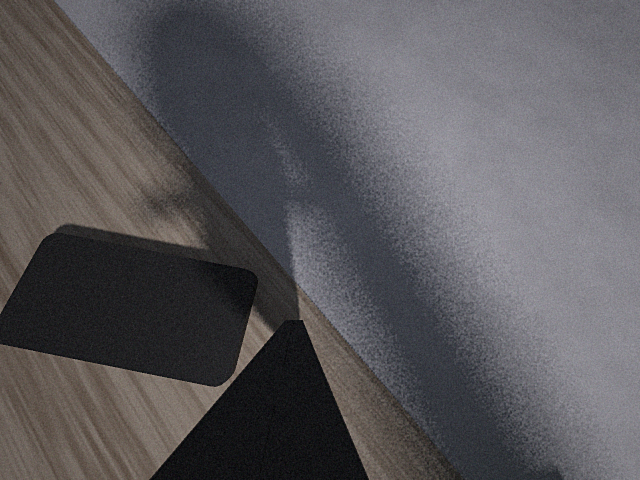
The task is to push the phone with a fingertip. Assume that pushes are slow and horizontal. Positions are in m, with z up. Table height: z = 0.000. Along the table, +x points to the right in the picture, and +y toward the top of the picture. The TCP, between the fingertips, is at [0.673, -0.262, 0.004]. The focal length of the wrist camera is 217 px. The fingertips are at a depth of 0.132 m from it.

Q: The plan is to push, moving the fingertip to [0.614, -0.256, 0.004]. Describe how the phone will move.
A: It slides along with almost no turn.

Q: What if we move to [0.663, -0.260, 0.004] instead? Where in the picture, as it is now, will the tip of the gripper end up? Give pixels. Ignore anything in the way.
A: [278, 330]

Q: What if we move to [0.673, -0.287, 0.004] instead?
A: [293, 379]
